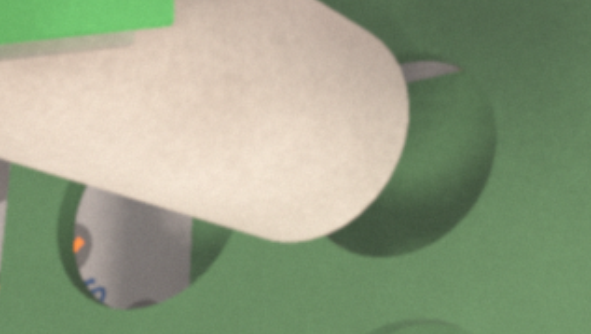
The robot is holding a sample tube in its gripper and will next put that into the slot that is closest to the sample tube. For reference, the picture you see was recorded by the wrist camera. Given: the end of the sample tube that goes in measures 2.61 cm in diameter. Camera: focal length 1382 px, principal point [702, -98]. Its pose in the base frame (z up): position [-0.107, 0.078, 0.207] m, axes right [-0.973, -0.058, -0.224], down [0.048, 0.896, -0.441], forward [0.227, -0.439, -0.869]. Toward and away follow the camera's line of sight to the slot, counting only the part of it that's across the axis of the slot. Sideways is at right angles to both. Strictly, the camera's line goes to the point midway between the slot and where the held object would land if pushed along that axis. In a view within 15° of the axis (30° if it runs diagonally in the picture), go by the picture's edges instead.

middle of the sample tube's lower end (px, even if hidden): [311, 130]
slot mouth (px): [397, 151]
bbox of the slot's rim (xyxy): [300, 52, 496, 257]
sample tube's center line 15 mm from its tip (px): [237, 97]
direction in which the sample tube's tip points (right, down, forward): [0.28, 0.38, 0.88]
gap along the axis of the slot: 15 mm
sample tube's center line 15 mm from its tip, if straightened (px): [245, 88]
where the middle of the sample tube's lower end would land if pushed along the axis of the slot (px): [368, 166]
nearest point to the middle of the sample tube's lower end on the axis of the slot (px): [342, 113]
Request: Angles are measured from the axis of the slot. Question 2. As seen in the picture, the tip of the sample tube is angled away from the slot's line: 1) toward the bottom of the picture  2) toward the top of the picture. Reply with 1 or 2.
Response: 2
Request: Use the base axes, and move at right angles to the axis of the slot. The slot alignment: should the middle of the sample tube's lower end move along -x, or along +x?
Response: -x
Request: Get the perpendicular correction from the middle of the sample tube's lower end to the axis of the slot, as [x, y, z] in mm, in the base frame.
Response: [-3.6, -1.9, 0.0]
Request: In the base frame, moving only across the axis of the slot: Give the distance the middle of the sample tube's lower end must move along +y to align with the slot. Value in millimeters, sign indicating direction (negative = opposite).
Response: -2
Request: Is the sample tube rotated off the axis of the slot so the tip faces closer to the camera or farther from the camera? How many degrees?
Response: 1° closer
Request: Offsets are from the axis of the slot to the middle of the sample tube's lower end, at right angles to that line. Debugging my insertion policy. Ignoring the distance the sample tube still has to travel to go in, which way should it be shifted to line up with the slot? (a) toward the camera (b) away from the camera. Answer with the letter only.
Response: a
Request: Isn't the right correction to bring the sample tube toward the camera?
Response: Yes
